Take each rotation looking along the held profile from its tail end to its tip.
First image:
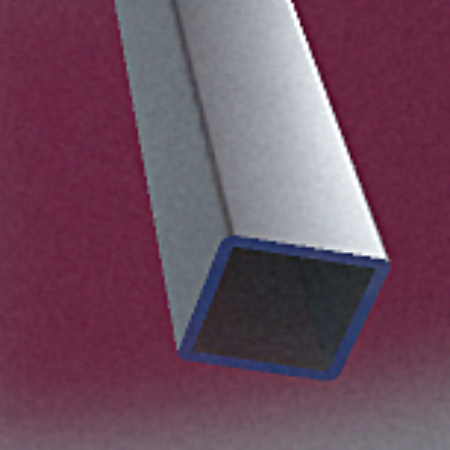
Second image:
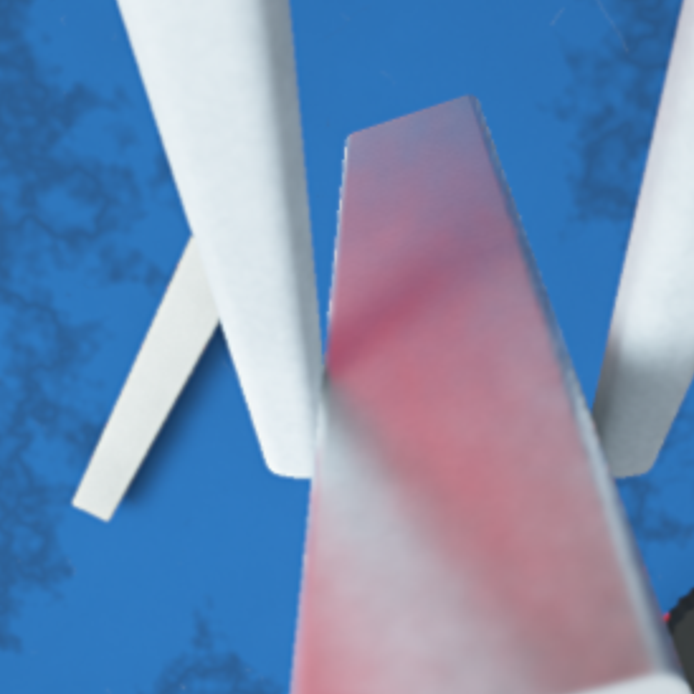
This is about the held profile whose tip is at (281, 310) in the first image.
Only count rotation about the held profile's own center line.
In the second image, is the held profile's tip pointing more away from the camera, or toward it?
away
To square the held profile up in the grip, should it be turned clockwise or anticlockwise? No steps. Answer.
clockwise
